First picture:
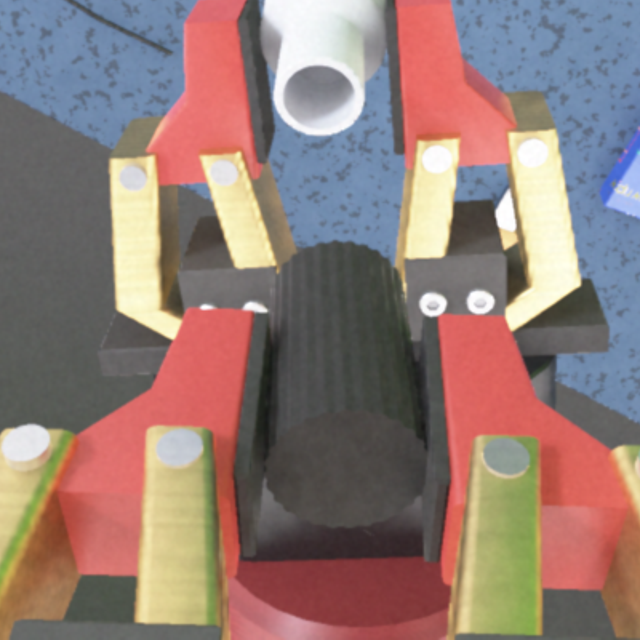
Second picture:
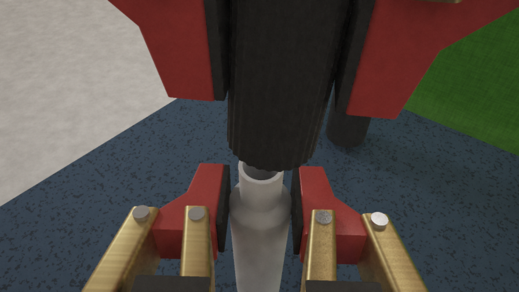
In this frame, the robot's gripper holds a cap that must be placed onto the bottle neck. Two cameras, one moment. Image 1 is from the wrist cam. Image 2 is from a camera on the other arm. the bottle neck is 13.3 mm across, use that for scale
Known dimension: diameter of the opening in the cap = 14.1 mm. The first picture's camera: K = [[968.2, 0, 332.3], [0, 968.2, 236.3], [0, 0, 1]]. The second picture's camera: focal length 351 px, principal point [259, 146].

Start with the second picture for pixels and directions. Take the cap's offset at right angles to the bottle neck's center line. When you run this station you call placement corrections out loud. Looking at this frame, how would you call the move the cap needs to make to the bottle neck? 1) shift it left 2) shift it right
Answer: 1
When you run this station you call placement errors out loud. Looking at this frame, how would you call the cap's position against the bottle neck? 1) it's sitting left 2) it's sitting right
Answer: 2
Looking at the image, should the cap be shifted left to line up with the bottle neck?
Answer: Yes
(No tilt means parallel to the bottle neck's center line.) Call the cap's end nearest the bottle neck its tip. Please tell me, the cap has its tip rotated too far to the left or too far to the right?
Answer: Too far to the left.
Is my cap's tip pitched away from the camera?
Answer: No.
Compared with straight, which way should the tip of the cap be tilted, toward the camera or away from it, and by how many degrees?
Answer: Away from the camera, 4°
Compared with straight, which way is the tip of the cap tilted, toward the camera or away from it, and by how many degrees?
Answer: Toward the camera, 4°
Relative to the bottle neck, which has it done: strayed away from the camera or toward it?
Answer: toward
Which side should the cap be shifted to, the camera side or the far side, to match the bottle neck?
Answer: The far side, 14.9 mm.
